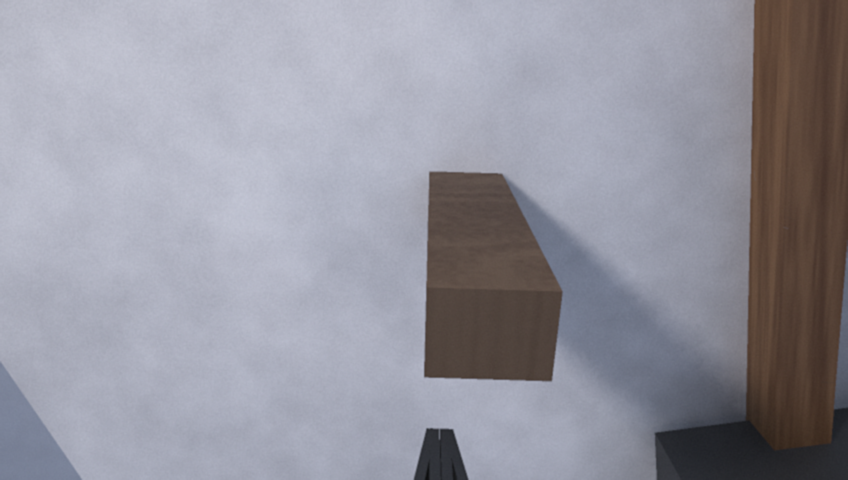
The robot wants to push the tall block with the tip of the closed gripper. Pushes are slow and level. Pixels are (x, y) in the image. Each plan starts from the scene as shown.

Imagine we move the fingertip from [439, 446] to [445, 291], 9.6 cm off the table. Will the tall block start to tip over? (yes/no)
yes

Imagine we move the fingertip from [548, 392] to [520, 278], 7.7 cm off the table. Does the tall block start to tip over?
Yes
